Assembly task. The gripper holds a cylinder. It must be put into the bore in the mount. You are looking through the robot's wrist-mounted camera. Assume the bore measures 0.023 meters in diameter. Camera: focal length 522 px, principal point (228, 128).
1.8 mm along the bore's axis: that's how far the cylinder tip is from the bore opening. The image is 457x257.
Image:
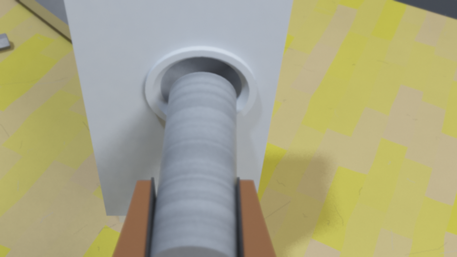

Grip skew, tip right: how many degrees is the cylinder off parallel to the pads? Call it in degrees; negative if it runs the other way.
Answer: 2

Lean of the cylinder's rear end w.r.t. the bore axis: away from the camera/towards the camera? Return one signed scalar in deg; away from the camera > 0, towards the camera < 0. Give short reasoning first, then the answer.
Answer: If it were straight, the cylinder would be seen about 45° from end-on
It's seen about 44° from end-on
Its rear end leans 45 - 44 = 1° towards the camera, so its tip points away from the camera
=> -1

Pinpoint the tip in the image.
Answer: (202, 97)

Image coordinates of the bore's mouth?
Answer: (201, 93)

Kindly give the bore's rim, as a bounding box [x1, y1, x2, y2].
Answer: [160, 62, 242, 121]

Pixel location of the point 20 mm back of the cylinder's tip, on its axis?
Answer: (199, 152)

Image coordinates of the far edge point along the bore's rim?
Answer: (201, 121)

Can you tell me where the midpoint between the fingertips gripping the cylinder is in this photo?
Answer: (195, 190)

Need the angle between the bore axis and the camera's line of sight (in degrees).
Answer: 44

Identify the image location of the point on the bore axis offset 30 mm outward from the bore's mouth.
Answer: (200, 180)

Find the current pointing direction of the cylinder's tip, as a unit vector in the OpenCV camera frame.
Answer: [0.01, -0.73, 0.68]

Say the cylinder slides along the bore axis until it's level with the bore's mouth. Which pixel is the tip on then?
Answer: (202, 93)

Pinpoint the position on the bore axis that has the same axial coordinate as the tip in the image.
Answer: (201, 97)
